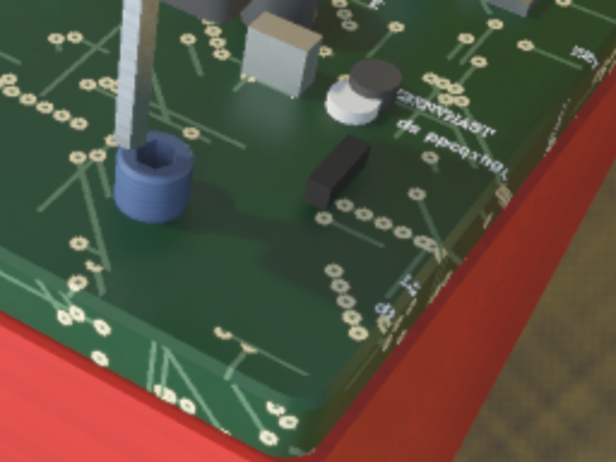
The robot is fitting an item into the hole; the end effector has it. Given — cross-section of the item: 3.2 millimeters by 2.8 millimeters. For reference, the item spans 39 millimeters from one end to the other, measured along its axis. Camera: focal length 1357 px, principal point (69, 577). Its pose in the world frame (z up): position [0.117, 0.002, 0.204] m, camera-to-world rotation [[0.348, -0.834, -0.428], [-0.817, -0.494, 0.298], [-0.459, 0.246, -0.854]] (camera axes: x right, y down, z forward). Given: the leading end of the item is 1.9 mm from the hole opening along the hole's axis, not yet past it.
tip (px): (130, 140)
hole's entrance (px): (155, 154)
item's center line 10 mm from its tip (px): (138, 37)
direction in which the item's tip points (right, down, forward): [-0.03, 0.58, 0.81]
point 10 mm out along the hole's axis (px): (165, 57)
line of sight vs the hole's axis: 51 deg
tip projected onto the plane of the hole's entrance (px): (129, 158)
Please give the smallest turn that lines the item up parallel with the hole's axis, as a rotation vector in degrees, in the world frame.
[1, -2, -1]
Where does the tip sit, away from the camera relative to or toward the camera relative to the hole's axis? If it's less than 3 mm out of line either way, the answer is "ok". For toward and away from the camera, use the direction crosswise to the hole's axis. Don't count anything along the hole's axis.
ok
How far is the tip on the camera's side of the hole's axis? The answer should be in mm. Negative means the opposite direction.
0.8
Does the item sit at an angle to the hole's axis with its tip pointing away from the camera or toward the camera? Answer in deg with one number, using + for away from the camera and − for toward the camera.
-3
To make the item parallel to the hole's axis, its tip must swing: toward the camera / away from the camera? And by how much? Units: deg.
away, 3 deg
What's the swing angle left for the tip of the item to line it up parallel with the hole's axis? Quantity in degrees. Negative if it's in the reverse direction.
0
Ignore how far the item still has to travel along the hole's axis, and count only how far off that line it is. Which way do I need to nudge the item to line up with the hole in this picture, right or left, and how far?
Right, 2.3 mm
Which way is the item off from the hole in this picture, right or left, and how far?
Left, 2.3 mm
